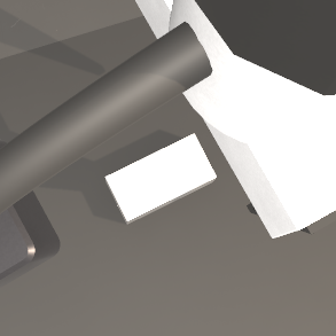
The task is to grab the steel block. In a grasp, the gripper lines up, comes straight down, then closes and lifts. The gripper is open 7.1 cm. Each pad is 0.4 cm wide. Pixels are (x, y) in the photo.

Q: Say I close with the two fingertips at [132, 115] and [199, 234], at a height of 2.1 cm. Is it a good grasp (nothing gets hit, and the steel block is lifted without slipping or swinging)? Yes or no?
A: No
